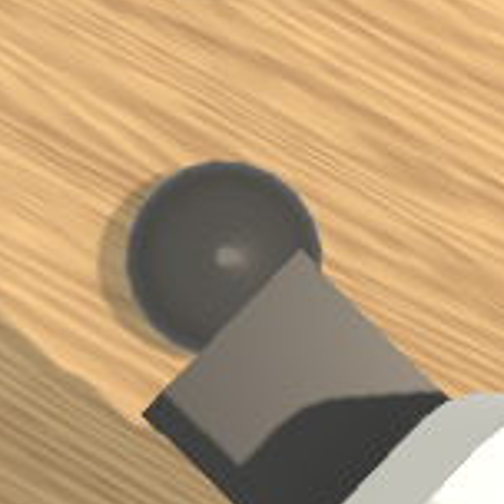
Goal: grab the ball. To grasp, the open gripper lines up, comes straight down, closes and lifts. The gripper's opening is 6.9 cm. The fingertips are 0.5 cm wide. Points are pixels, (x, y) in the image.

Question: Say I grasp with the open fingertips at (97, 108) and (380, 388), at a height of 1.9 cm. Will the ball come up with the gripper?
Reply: Yes.
